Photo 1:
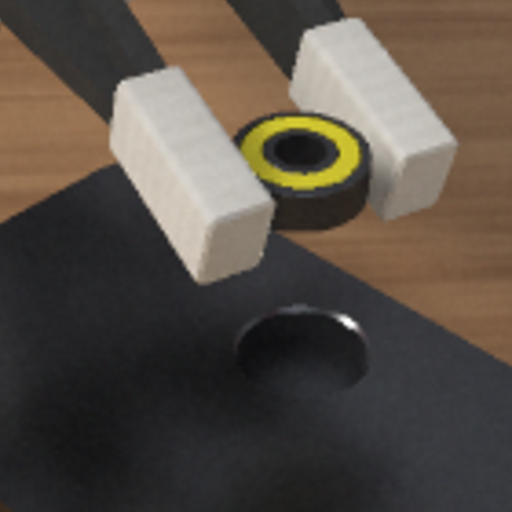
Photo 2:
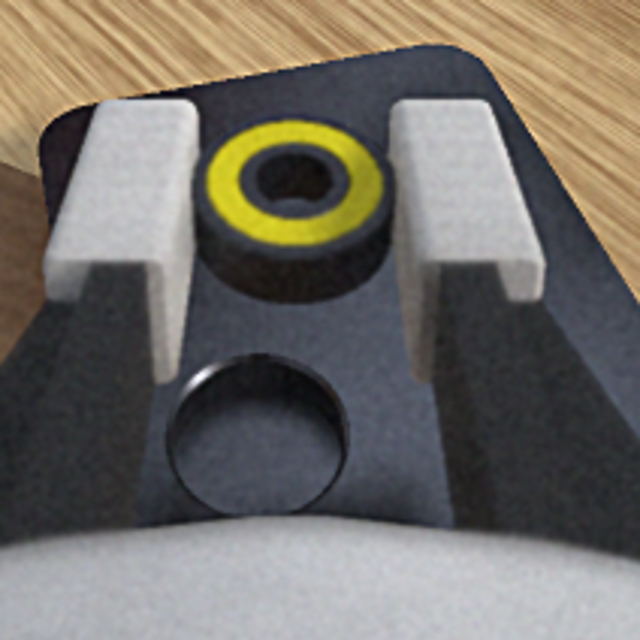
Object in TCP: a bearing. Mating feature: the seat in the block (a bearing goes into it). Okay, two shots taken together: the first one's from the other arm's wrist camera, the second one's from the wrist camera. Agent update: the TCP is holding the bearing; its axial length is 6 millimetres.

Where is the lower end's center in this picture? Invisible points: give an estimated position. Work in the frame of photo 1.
[298, 188]
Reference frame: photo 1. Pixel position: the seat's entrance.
[302, 350]
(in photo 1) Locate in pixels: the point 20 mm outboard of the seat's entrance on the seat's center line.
[308, 237]
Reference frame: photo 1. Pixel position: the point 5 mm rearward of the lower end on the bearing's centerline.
[300, 156]
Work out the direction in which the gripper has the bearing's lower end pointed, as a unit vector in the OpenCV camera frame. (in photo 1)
[-0.04, 0.75, 0.66]
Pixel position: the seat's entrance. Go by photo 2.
[257, 432]
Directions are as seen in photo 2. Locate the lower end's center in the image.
[292, 226]
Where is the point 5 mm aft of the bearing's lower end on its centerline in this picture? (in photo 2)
[294, 186]
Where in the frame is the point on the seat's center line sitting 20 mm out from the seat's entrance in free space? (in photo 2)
[255, 318]
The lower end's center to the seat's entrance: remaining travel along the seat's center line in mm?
30.5 mm
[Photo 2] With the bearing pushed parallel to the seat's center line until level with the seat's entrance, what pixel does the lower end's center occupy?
[290, 413]
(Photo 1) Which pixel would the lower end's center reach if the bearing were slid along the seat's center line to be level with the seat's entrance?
[290, 368]
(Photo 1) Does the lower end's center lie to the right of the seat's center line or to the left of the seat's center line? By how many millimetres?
1.6 mm left
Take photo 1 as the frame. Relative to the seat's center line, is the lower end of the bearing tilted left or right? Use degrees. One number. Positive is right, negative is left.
-1
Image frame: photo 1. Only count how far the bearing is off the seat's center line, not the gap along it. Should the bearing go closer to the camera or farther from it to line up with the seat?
Farther
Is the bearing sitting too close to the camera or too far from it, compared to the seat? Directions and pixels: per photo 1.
Too close
